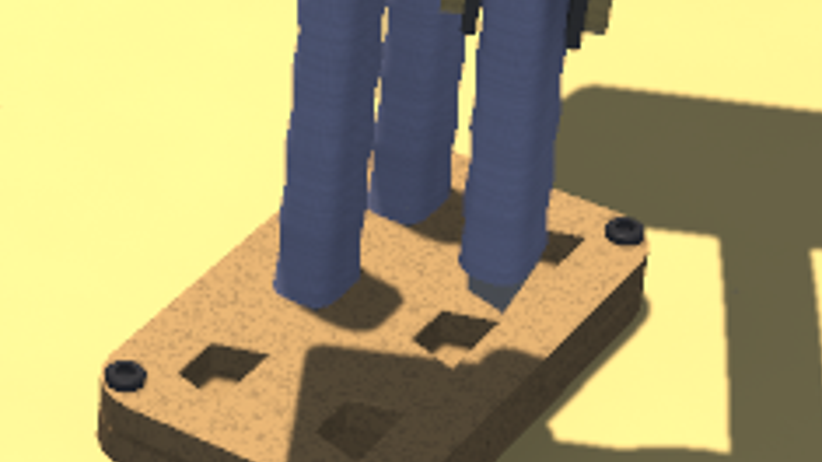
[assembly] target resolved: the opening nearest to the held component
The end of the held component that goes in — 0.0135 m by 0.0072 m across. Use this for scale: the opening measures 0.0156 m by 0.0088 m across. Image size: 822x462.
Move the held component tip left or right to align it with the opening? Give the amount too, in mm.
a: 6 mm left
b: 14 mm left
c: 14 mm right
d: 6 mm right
a
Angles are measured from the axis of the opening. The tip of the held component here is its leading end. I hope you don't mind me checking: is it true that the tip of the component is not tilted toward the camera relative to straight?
Yes
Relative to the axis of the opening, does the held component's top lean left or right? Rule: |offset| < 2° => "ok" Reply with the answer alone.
ok
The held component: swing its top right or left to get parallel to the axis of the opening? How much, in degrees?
right, 1°
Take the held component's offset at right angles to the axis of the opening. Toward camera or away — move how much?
6 mm away from the camera.
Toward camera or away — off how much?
6 mm toward the camera.
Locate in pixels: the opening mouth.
(451, 334)
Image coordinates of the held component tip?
(500, 281)
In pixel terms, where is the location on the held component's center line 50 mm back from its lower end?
(523, 30)
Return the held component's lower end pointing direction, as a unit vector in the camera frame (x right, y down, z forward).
[0.04, 0.78, 0.62]
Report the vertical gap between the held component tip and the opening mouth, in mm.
15 mm
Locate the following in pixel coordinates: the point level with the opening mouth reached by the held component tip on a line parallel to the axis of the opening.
(490, 361)
